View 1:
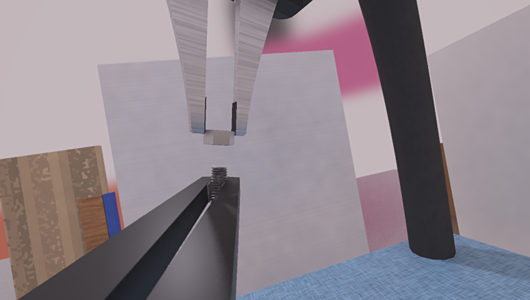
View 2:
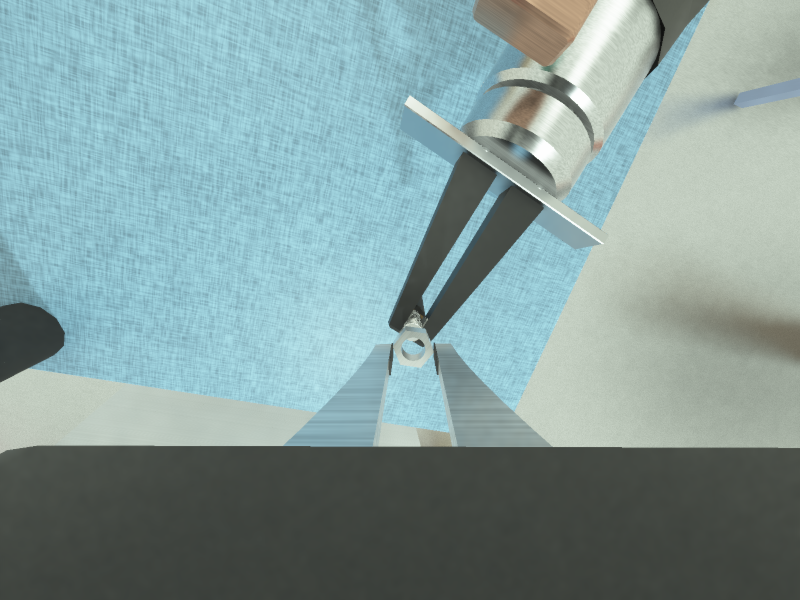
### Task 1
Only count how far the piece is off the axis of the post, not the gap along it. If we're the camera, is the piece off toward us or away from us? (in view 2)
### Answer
away from us
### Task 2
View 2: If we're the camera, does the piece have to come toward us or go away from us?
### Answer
toward us
